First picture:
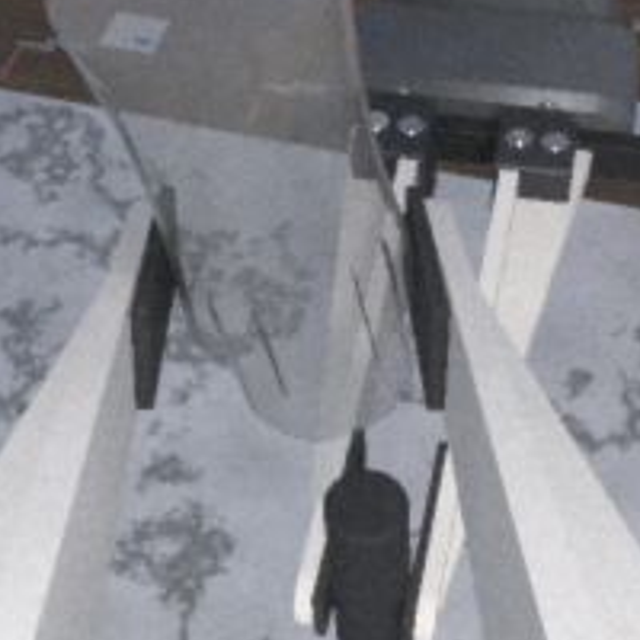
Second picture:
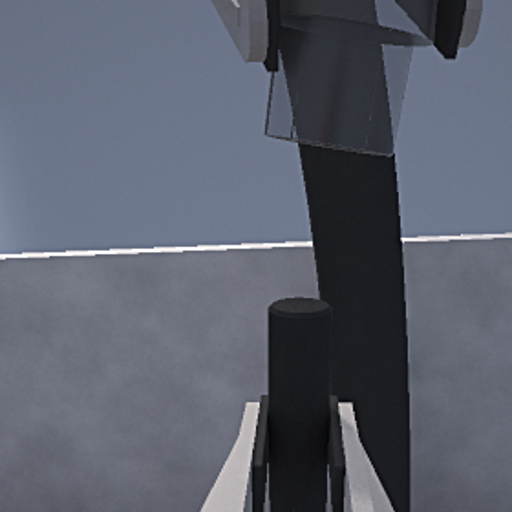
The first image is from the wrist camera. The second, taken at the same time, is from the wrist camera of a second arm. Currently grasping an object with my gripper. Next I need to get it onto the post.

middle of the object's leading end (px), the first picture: (327, 366)
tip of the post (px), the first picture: (365, 503)
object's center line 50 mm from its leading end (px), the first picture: (245, 117)
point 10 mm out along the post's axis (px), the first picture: (363, 470)
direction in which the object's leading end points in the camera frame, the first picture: [0.23, 0.65, 0.73]
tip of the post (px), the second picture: (300, 304)
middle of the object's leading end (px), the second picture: (328, 145)
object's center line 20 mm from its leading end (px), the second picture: (345, 30)
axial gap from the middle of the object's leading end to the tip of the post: 32.6 mm
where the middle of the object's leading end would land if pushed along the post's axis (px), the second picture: (324, 308)
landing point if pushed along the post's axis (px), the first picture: (338, 485)
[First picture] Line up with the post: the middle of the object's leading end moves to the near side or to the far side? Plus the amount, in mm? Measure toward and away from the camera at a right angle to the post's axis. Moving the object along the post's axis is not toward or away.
near side, 3.8 mm
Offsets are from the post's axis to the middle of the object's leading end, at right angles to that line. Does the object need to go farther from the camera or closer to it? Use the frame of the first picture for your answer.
Closer to the camera, by 3.8 mm.
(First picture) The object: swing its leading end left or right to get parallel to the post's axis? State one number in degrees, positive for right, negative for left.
-8.1
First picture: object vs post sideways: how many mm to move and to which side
4.3 mm, right
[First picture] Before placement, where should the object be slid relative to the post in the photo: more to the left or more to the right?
It should be slid more to the right.
